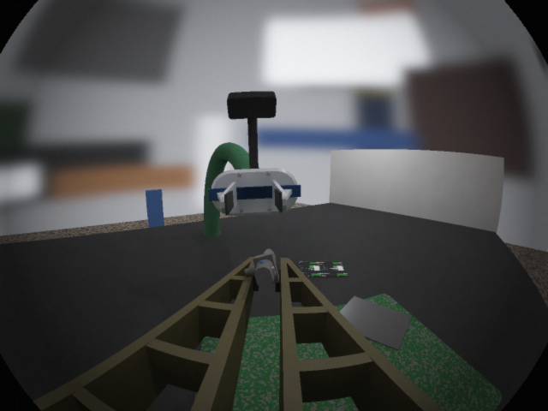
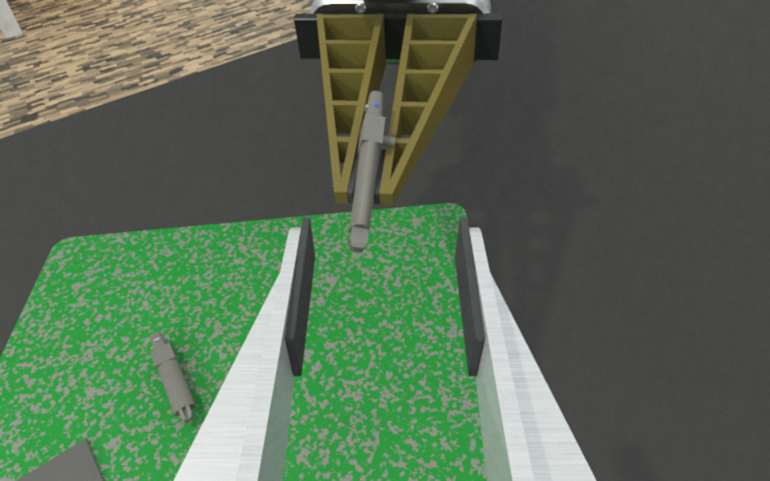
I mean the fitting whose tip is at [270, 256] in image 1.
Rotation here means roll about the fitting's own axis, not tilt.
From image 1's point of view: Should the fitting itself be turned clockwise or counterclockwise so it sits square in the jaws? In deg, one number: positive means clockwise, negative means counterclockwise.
16.9
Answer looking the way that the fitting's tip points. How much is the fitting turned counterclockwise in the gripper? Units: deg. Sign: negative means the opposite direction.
16.9
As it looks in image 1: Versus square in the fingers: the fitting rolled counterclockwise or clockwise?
counterclockwise
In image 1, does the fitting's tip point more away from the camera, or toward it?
away
